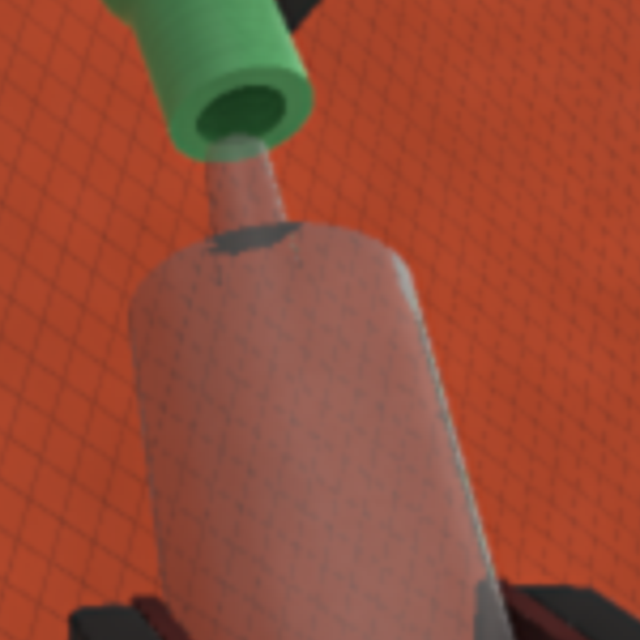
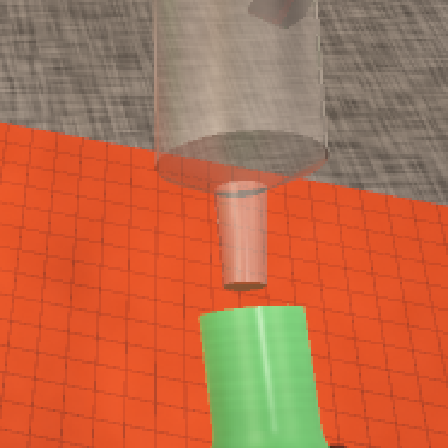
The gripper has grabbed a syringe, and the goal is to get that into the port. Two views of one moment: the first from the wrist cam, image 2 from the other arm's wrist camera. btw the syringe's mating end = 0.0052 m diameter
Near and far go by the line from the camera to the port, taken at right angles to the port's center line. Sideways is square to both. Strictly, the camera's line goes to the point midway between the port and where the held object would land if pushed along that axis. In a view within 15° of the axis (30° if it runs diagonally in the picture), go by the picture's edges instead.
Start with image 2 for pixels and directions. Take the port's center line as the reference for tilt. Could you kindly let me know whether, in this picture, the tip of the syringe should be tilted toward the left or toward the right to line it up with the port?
The tip should be tilted toward the right.

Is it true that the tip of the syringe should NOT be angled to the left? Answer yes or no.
yes

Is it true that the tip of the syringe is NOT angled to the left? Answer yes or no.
no

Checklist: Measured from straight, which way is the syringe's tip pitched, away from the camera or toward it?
The tip is pitched 7° toward the camera.

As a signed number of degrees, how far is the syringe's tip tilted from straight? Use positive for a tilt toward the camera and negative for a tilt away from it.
+7°

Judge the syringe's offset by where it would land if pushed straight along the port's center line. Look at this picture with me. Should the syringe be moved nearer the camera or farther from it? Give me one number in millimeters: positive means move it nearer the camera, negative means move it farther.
+1 mm

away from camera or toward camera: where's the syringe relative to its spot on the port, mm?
away from camera, 1 mm

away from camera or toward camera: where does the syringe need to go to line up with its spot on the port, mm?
toward camera, 1 mm
